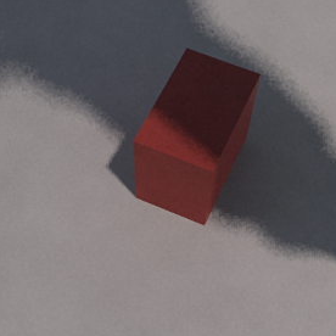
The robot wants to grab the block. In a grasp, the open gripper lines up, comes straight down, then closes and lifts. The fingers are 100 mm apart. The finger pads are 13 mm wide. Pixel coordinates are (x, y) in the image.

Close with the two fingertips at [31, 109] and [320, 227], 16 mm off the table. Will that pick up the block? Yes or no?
Yes
